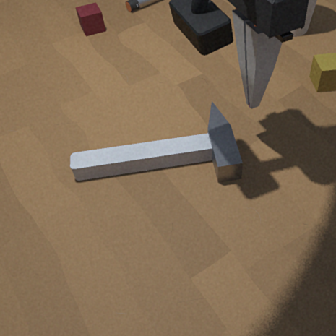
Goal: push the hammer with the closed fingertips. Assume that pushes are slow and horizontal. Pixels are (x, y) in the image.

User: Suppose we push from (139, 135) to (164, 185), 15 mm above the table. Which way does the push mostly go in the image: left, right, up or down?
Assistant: down

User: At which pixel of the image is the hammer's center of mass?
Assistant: (215, 146)

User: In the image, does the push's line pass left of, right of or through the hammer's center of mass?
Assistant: Left of it

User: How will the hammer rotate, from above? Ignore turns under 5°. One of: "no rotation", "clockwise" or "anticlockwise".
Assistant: anticlockwise
